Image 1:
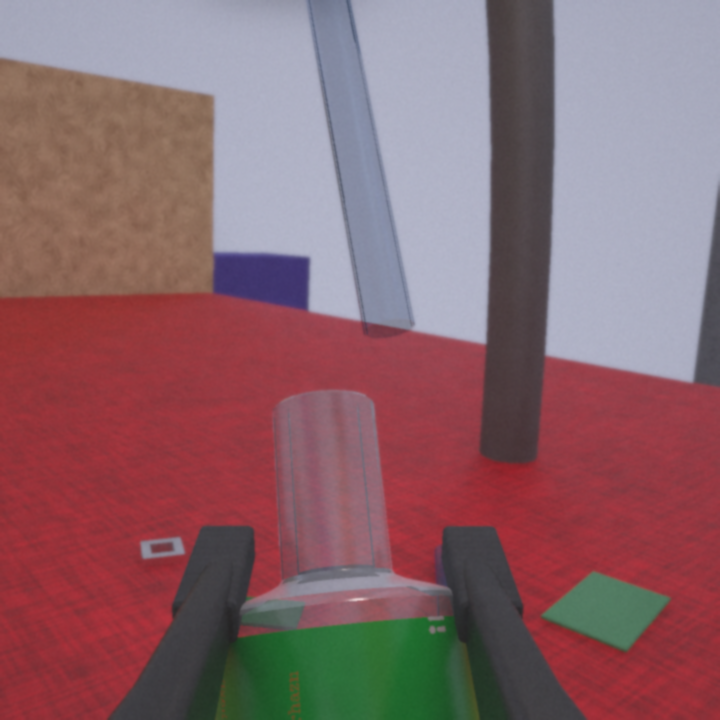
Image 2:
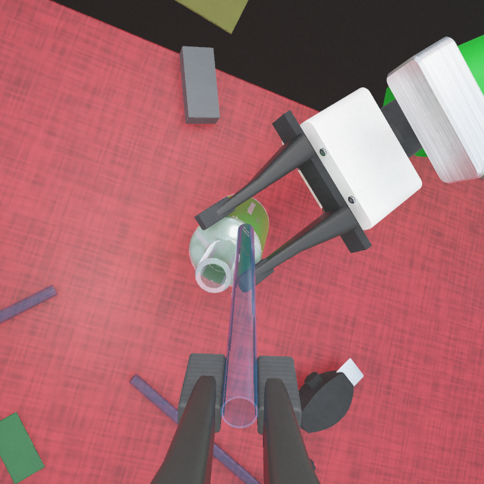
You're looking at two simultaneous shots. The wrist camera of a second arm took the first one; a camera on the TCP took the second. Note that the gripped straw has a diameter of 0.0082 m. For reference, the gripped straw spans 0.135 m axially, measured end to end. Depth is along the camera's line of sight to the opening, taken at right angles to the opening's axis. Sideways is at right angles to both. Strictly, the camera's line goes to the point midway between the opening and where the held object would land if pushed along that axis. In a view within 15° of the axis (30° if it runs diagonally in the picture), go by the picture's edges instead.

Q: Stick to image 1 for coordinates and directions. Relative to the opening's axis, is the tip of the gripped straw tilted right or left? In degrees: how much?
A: 3 degrees right

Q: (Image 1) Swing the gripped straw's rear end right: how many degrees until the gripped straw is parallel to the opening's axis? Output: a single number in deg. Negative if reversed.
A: 3

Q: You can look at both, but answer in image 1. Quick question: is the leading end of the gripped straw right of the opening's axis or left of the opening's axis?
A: right

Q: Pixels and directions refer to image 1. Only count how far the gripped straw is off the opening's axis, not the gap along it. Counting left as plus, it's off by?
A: -12.6 mm

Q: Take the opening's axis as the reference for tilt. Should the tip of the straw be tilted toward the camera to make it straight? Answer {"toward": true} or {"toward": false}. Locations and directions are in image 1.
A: {"toward": true}

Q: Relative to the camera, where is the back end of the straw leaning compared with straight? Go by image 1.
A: Toward the camera

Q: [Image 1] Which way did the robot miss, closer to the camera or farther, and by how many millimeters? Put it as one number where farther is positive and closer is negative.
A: -27.3 mm

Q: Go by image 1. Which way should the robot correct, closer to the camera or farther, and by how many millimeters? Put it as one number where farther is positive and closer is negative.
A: +27.3 mm
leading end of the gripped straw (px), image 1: [389, 328]
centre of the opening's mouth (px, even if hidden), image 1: [323, 407]
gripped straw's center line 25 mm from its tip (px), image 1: [363, 190]
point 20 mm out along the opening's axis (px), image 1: [315, 314]
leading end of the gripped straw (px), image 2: [245, 231]
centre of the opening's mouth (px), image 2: [213, 276]
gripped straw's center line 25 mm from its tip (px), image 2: [245, 248]
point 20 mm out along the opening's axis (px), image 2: [205, 291]
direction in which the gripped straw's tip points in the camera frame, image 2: [0.02, -0.31, 0.95]
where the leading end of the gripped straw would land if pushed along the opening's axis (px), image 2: [246, 230]
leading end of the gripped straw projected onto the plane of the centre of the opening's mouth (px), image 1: [390, 341]
